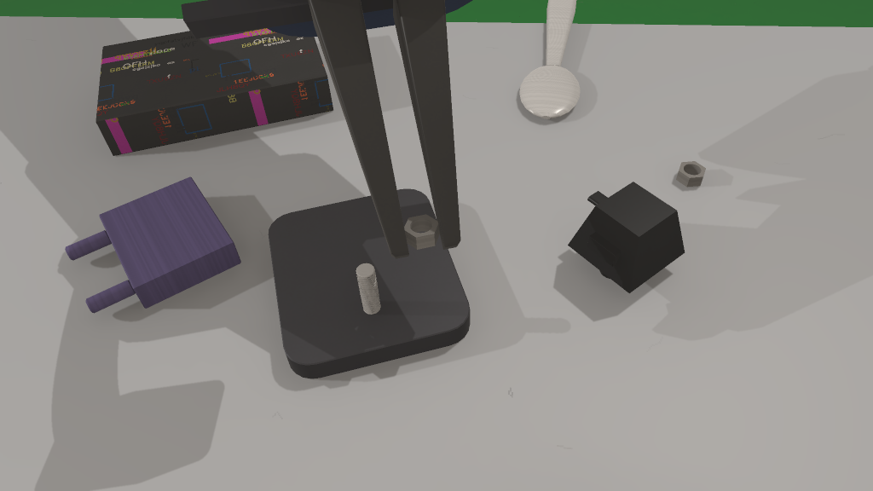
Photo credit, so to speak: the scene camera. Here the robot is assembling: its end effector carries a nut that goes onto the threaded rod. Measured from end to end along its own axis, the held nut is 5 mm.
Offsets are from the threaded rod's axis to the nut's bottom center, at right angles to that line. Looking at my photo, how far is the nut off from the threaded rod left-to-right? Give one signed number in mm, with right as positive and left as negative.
+19 mm
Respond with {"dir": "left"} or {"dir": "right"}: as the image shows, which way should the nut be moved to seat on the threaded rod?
{"dir": "left"}
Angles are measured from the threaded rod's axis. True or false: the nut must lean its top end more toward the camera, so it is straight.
True
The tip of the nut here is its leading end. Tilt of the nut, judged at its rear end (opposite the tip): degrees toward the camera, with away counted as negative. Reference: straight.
-6°
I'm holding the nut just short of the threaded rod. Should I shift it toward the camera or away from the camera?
I should shift it toward the camera.
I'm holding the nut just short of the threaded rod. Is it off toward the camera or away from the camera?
It's off away from the camera.
